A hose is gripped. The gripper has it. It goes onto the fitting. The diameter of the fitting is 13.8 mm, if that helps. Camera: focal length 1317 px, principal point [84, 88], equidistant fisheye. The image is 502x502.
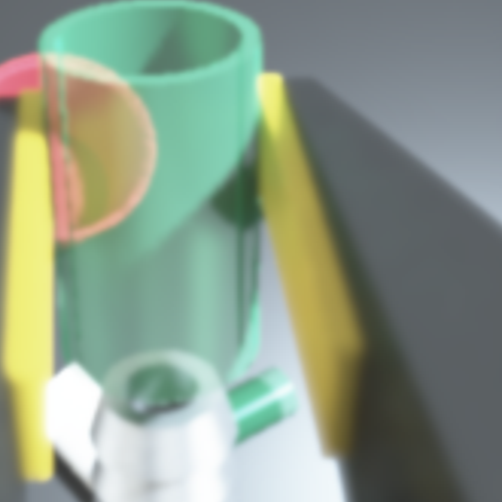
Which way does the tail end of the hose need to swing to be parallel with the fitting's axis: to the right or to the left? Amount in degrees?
0 deg
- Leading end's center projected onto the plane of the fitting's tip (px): [161, 400]
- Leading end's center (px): [160, 344]

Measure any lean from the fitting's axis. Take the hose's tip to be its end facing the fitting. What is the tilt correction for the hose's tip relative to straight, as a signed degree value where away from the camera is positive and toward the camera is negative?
+4°

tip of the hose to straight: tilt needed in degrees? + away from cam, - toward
+4°
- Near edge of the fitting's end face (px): [162, 428]
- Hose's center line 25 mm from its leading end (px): [151, 79]
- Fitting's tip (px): [160, 388]
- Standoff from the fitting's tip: 6.5 mm
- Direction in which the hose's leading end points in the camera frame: [0.05, 0.91, 0.41]

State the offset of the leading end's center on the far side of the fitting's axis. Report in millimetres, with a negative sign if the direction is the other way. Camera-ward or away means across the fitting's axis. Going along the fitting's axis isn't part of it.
-1.7

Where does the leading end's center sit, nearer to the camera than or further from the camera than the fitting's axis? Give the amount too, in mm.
Nearer, 1.7 mm
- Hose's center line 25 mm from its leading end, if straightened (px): [151, 88]
